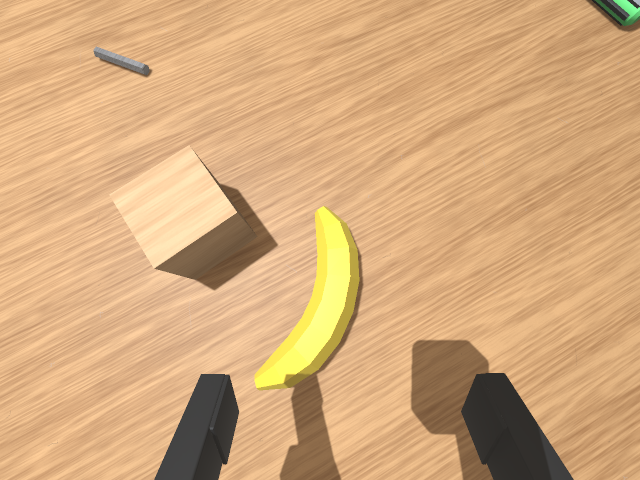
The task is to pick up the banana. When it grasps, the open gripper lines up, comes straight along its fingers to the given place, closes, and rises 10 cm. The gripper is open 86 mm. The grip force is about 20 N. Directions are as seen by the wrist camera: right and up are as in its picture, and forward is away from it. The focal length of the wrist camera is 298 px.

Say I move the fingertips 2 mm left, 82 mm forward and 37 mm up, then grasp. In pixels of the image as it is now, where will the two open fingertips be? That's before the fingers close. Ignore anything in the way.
(267, 270) and (401, 269)

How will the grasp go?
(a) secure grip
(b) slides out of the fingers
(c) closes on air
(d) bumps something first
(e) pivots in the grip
a
